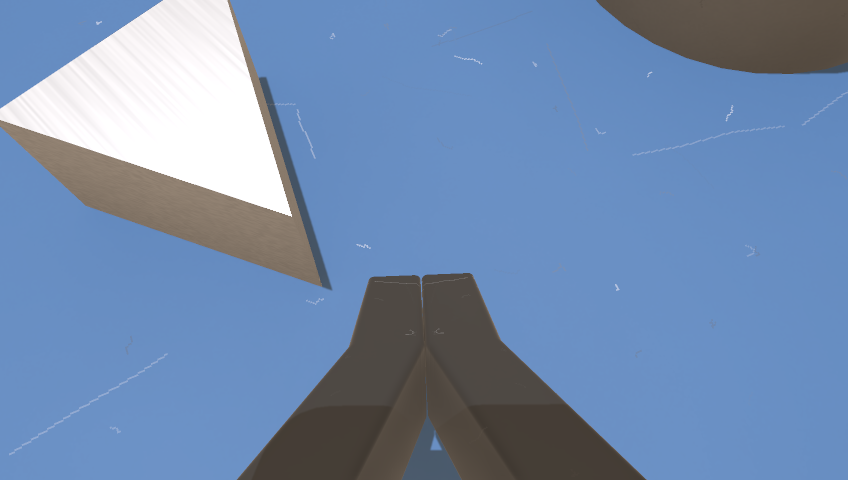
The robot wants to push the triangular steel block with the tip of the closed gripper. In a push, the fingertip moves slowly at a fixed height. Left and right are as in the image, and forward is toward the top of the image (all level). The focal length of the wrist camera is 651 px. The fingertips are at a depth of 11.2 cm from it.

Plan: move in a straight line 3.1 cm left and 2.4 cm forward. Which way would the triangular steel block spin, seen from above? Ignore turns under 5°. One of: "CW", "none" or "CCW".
CW
